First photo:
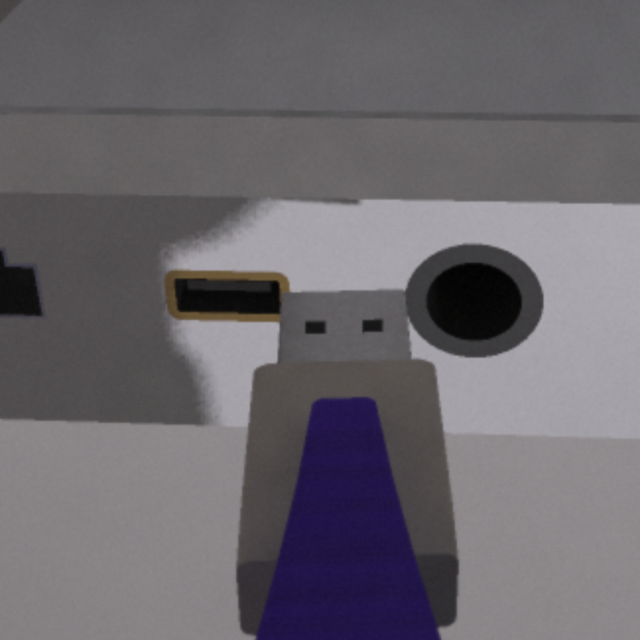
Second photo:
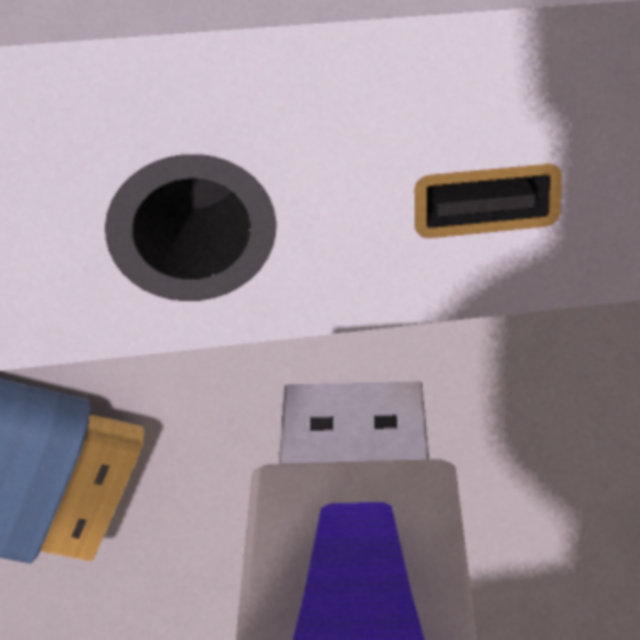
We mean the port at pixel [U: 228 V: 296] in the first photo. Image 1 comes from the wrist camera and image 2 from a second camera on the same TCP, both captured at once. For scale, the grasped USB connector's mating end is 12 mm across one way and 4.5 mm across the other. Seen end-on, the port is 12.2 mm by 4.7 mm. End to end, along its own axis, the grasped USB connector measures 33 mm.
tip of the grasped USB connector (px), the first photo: (343, 308)
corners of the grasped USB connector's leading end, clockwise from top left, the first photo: (281, 290), (405, 287), (404, 324), (283, 328)
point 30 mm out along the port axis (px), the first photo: (162, 498)
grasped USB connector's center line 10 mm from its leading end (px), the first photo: (344, 377)
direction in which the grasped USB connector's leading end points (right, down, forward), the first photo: [-0.06, -0.43, 0.90]
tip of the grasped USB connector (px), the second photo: (353, 402)
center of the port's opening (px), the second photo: (488, 201)
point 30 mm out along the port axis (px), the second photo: (575, 390)
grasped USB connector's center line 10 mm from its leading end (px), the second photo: (354, 479)
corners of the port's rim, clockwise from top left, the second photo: (425, 185), (550, 173), (549, 216), (426, 228)
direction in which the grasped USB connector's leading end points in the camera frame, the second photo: [-0.06, -0.43, 0.90]
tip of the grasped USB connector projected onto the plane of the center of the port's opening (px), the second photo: (334, 307)
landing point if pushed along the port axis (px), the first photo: (358, 223)

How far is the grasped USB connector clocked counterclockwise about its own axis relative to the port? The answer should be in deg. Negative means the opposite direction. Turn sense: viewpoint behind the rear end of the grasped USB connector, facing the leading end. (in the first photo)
-1.4

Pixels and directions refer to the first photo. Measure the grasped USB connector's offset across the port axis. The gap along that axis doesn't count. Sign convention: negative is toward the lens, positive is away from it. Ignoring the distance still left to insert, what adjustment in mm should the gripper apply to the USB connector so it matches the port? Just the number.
14
